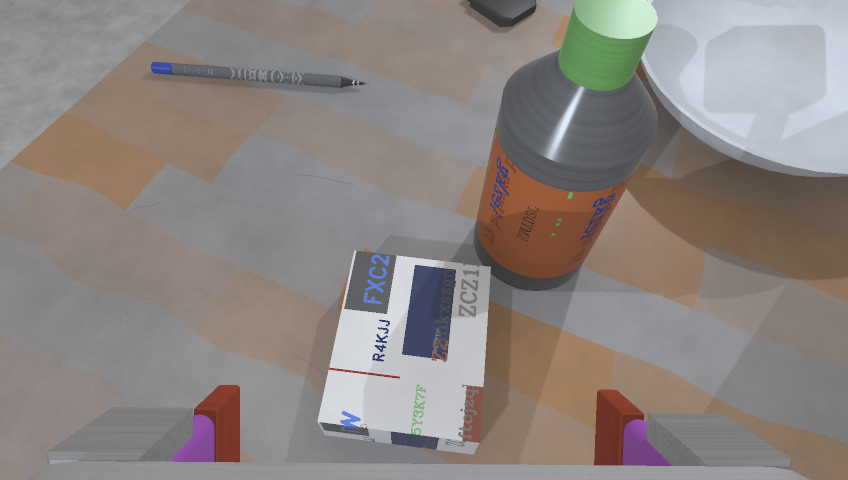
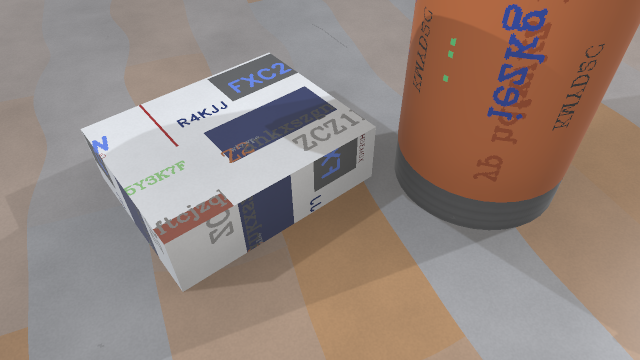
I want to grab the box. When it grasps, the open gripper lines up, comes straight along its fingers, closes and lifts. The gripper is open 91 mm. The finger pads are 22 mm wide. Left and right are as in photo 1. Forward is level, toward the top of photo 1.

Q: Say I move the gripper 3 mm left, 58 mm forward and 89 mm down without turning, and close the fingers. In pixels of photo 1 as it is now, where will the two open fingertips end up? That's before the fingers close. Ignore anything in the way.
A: [306, 343] and [509, 346]

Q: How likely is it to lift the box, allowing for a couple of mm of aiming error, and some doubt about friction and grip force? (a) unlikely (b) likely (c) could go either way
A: b
